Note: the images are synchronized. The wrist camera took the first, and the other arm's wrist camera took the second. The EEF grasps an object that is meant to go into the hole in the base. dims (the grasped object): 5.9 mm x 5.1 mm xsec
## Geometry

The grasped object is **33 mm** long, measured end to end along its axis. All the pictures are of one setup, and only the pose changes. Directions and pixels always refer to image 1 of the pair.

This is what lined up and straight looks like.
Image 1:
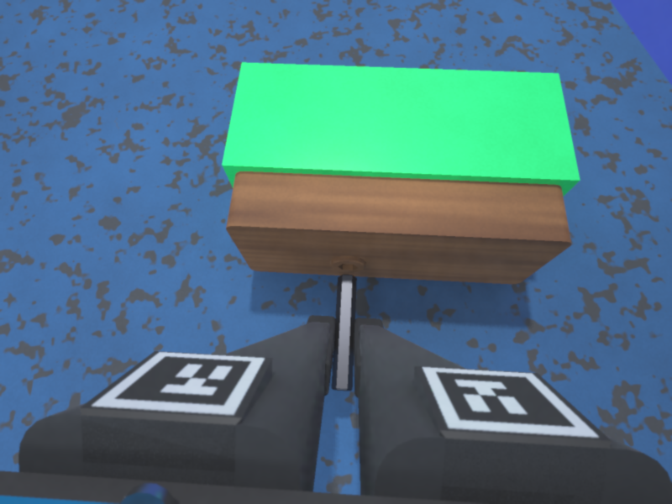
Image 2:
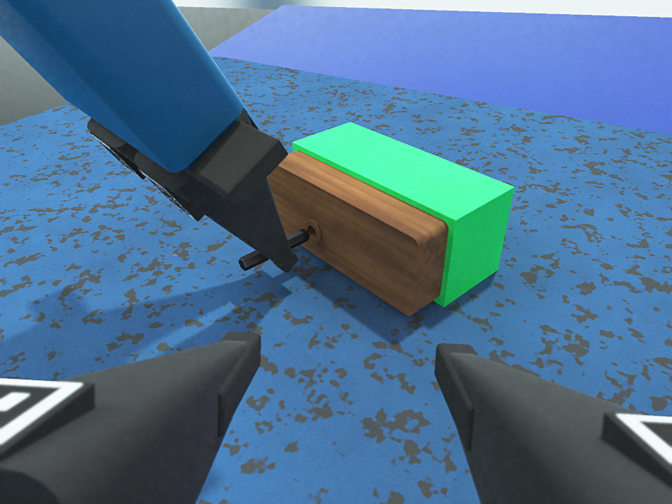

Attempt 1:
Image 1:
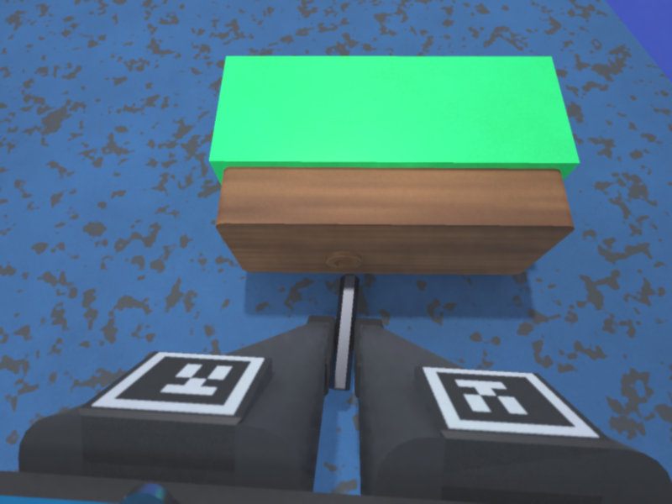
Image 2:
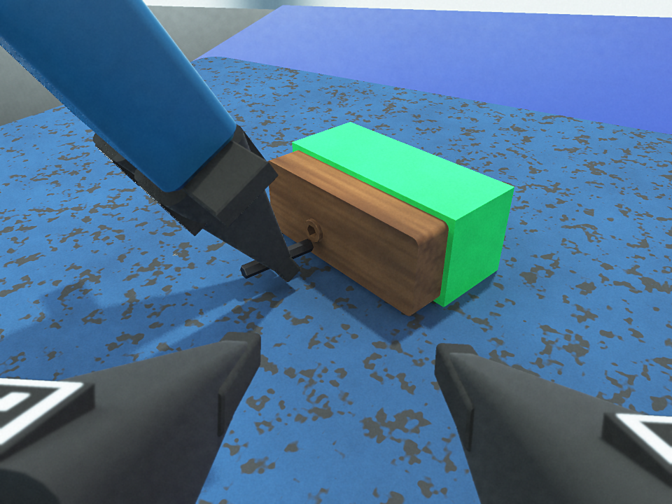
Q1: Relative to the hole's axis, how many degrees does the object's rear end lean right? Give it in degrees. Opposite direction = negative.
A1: -5
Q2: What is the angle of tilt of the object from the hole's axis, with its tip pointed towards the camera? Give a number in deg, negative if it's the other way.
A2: 0
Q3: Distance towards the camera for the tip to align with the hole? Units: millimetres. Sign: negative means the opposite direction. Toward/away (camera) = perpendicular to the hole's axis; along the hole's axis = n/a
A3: 4.8

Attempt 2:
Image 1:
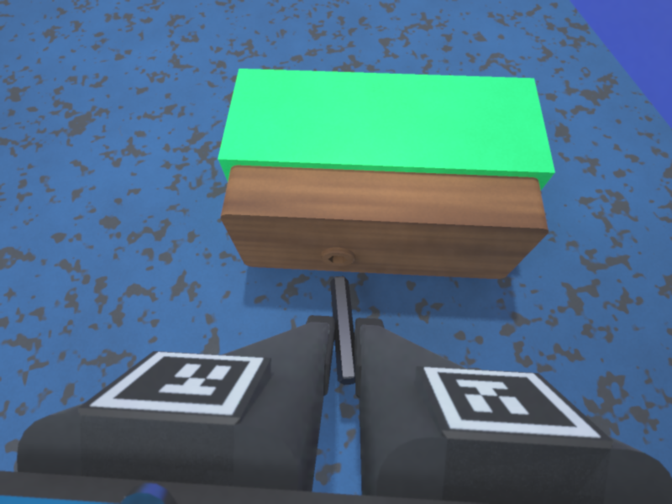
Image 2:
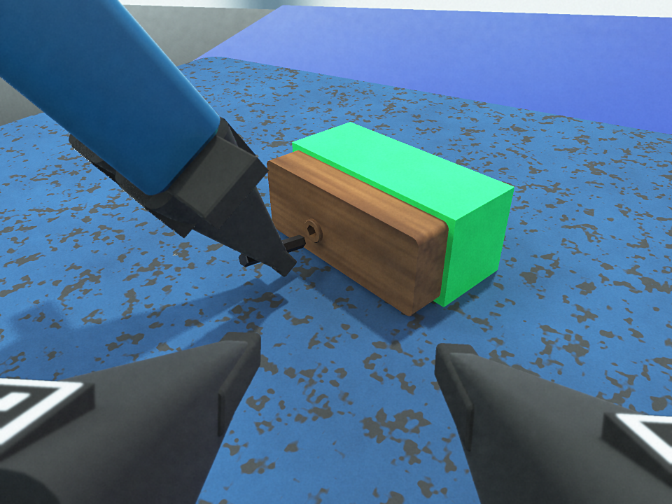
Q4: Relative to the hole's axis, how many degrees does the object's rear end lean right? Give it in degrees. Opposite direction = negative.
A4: 7
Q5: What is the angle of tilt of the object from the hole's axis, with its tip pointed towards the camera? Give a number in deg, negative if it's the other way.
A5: -14
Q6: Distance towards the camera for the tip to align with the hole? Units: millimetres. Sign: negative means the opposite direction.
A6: 1.7

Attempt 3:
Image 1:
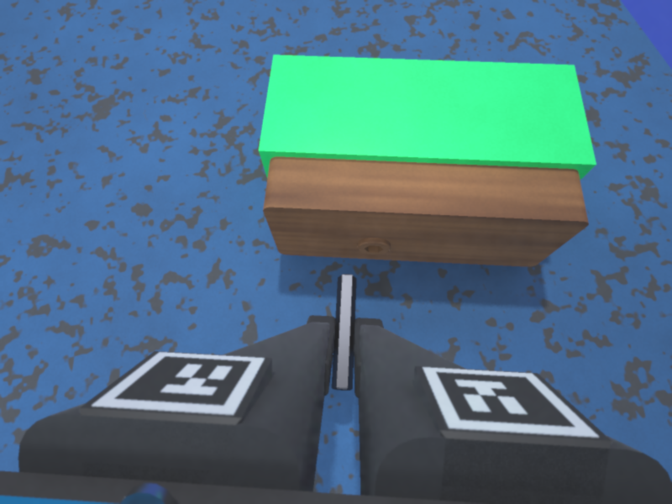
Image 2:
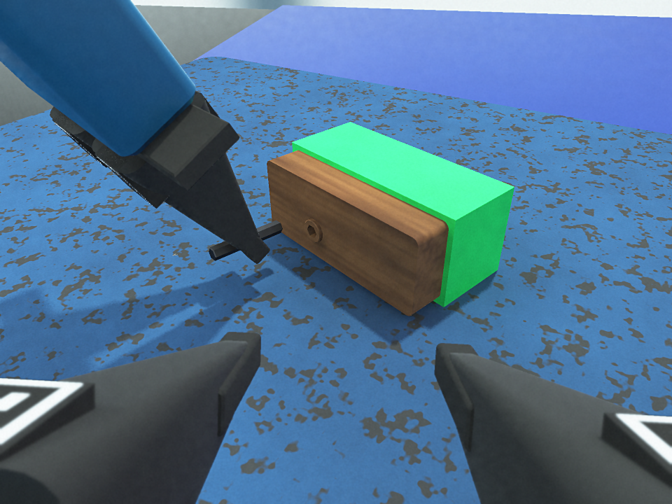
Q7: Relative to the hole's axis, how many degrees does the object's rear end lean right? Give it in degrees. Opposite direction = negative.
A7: 0
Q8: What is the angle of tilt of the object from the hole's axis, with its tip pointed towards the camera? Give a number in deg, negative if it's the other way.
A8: -2
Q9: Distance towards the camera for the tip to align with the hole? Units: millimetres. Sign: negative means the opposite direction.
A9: -4.1

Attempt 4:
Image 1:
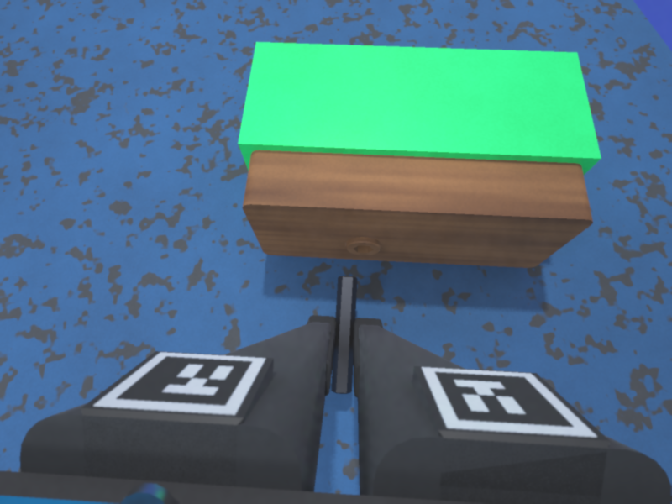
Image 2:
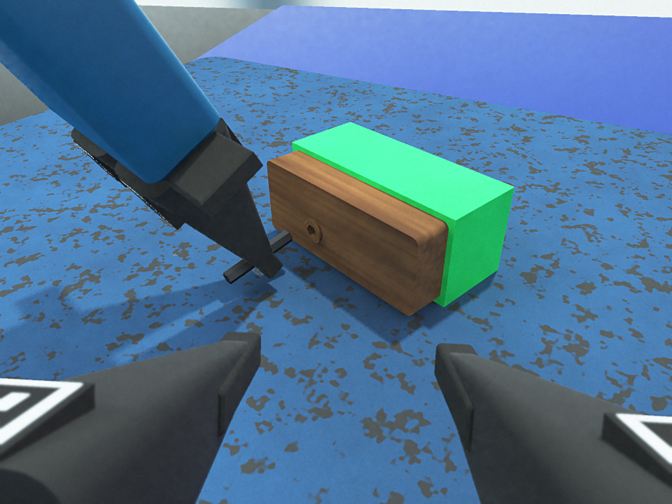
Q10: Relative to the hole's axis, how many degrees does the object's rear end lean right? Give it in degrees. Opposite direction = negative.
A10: -1
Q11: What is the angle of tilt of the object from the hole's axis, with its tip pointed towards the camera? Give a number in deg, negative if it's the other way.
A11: 12
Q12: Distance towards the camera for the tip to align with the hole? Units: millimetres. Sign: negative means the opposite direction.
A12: -0.2
